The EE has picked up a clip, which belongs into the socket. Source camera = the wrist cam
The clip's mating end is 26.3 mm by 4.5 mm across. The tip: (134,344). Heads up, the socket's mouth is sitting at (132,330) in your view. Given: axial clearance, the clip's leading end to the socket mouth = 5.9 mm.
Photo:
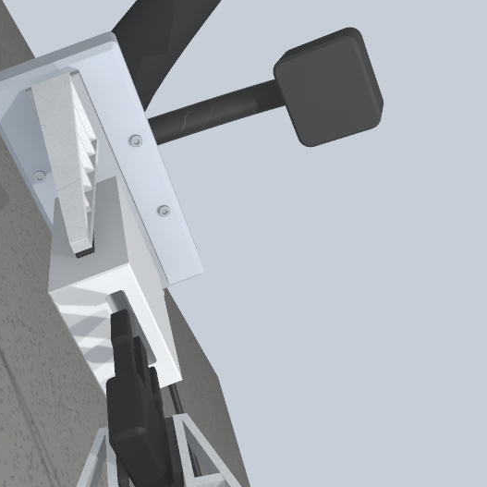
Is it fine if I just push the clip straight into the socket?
Yes. It's lined up and straight, so guide it straight in.

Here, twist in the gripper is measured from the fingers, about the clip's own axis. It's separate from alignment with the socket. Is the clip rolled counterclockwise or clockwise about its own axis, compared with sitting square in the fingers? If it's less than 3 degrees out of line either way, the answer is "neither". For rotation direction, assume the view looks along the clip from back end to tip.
Counterclockwise
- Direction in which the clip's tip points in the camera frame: [-0.18, -0.46, 0.87]
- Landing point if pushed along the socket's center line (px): (132,331)
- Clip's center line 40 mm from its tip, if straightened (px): (150,463)
